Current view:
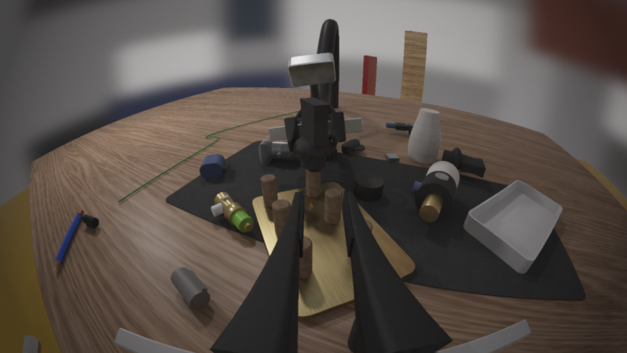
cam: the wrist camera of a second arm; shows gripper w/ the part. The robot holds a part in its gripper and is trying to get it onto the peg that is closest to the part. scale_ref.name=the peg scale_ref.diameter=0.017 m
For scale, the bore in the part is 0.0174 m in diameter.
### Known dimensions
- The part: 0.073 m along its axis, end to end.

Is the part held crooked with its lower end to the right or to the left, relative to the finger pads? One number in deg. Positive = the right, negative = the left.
-8
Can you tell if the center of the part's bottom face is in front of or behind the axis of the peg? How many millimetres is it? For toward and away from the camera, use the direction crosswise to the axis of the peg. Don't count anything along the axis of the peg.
Unclear from this view: probably between 7.0 mm in front and 4.0 mm behind. A closer look or another angle would help.
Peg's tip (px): (313, 169)
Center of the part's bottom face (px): (313, 164)
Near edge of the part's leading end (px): (313, 170)
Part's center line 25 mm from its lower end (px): (313, 144)
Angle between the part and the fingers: 95°
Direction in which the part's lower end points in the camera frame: [-0.01, 0.88, 0.48]
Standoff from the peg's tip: 5.5 mm
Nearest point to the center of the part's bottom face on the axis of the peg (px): (313, 164)
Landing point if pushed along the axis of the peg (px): (313, 169)
